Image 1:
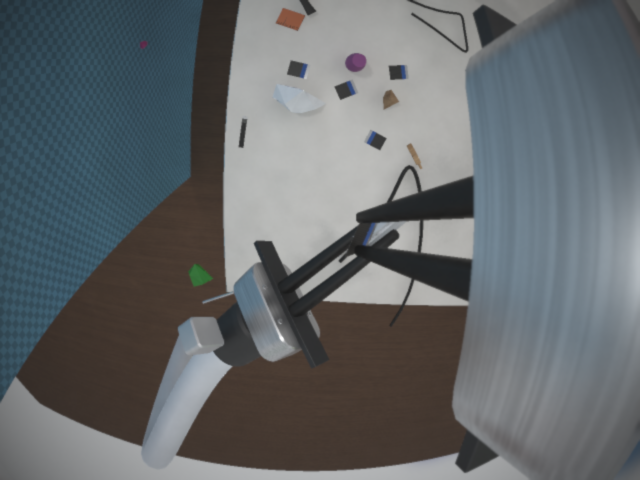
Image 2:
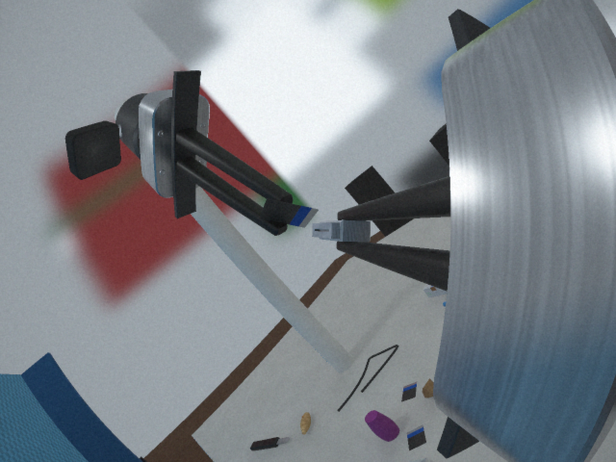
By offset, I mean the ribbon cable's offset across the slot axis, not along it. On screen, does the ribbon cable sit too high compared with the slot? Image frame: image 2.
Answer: Yes

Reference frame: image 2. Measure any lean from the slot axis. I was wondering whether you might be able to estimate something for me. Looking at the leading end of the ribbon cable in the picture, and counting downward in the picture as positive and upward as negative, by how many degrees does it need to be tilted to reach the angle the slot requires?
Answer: -9°

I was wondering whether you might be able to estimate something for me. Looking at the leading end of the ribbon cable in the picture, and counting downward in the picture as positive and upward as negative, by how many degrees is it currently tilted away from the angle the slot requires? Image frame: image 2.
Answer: +9°

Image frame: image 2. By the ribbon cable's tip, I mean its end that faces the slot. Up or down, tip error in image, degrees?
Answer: Down 9°
